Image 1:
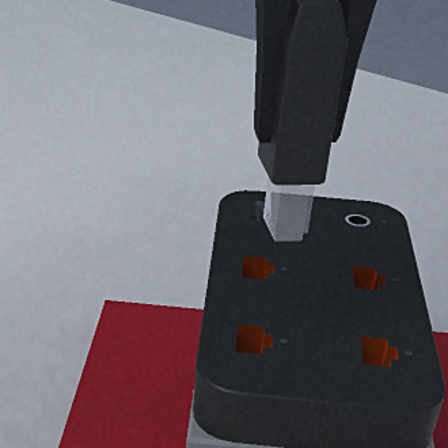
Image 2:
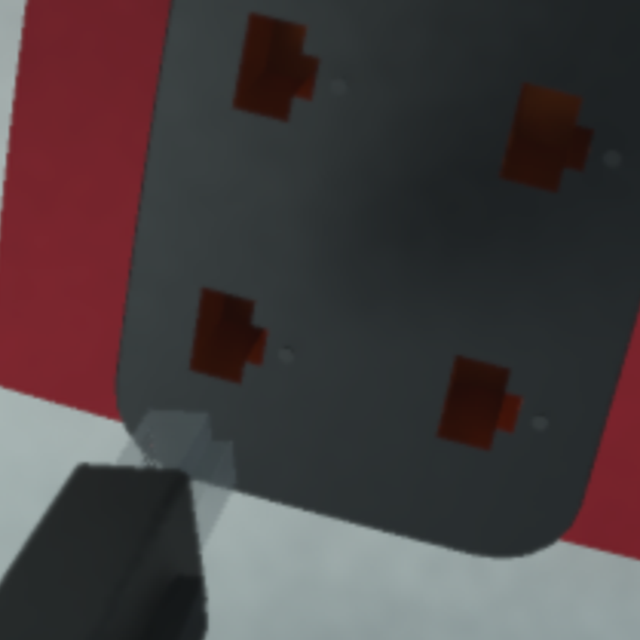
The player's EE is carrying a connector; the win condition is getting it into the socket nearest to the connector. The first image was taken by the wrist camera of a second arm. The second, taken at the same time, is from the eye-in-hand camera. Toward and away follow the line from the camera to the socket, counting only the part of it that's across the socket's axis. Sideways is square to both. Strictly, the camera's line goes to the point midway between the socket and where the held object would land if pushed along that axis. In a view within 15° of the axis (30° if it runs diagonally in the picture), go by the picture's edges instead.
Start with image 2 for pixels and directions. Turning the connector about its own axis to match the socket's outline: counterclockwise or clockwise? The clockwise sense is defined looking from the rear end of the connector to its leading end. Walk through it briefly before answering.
Across its leading end, its midline runs from x=146, y=455 to x=224, y=460
Matched to the socket, that would run from x=146, y=446 to x=224, y=468
So it's rolled about 14° counterclockwise
Answer: clockwise

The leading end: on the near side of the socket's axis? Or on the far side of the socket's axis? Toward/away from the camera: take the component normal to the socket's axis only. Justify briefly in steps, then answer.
Image 2: leading end at x=185, y=457, socket at x=221, y=336
Image 1: leading end at x=282, y=229, socket at x=250, y=339
Let g be the gap along the axis, d the offset away from image 2's camera, and s the offset to the right in image 2
s ≈ 3.6 mm
In image 2 it looks 13.0 mm out along the axis: 0.52 g + 0.86 d - 0.01 s = 13.0
In image 1 it looks 26.6 mm out along the axis: 0.81 g - 0.56 d - 0.17 s = 26.6
Solving: g = 31.1 mm, d = -3.6 mm
Answer: near side

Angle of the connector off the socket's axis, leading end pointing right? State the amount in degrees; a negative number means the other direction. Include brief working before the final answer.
Leading end at x=185, y=457
30 mm back along its center line: x=93, y=622
If it were straight, that would be at x=93, y=622
The difference has a component of 0.0 px left
At about 10.98 px/mm, that's 0.0 / 10.98 = 0.0 mm
Its rear end leans asin(0.0 / 30) = 0° that way
Answer: 0
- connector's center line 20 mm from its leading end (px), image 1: x=293, y=148
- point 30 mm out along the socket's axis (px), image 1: x=262, y=236
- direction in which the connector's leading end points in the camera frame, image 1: [-0.06, 0.78, 0.62]
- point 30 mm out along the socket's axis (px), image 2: x=146, y=458
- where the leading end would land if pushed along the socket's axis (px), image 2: x=258, y=330
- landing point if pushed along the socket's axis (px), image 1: x=268, y=335
